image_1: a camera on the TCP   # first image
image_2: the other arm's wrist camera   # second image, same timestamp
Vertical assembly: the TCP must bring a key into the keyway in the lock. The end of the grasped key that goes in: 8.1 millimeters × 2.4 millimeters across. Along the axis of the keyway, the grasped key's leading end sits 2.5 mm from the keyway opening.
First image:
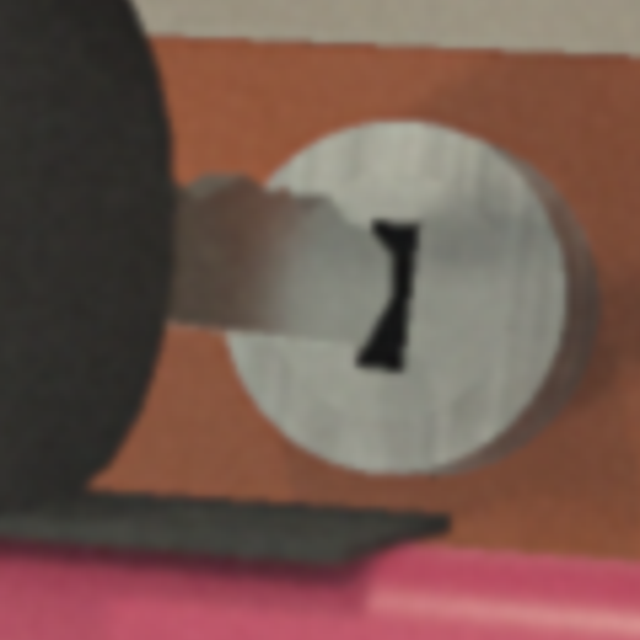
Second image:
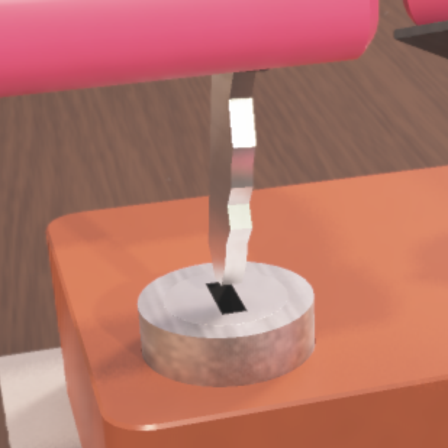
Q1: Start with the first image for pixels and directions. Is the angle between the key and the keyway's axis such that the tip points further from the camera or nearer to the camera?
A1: nearer

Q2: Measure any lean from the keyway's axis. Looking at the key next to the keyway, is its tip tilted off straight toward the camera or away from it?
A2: Its tip is tilted off toward the camera.

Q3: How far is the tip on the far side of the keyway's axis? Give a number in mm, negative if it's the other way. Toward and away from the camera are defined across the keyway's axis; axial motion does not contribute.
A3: 0.3

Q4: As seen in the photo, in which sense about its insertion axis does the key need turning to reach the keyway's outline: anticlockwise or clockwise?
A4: clockwise

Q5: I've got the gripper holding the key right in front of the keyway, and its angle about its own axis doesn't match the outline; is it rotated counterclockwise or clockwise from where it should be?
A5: It's rotated 4° counterclockwise from where it should be.

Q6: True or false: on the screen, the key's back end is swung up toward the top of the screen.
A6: False

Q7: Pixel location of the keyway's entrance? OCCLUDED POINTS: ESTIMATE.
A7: (388, 295)

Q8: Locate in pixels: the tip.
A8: (369, 276)

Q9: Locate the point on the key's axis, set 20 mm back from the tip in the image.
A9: (187, 246)

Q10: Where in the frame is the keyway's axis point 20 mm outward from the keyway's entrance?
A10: (243, 263)

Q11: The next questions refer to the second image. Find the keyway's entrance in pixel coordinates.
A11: (225, 297)

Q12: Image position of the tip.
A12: (228, 280)

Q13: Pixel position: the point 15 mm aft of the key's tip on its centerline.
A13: (232, 150)

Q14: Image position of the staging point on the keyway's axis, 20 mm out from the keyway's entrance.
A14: (215, 127)

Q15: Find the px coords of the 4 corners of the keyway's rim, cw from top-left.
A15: (205, 284), (229, 280), (247, 311), (222, 315)

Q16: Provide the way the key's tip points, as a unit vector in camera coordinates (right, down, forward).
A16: [-0.06, 0.90, 0.43]

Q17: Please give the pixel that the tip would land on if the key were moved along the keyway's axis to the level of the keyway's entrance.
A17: (229, 300)

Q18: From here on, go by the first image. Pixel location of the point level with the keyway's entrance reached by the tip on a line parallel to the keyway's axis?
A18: (386, 280)
